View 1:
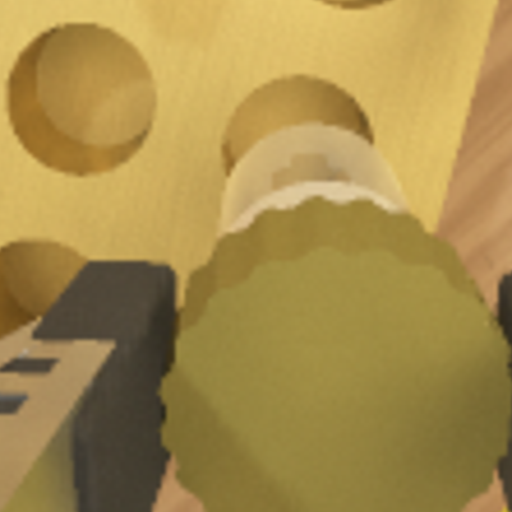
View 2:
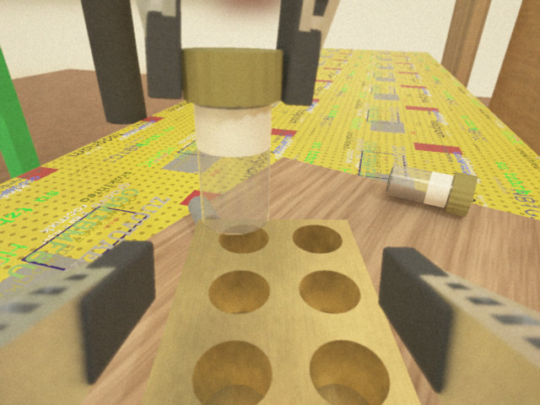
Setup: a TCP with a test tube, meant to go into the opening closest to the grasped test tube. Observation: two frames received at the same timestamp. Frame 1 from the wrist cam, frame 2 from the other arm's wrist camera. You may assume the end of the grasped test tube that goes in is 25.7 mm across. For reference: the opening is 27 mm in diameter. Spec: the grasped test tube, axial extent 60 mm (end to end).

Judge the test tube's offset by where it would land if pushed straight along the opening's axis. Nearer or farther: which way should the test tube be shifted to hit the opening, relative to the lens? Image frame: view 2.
Nearer

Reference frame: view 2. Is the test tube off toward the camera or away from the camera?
away from the camera

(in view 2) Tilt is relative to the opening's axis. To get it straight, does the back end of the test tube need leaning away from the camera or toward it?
Toward the camera

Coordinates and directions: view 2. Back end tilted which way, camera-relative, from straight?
Away from the camera.
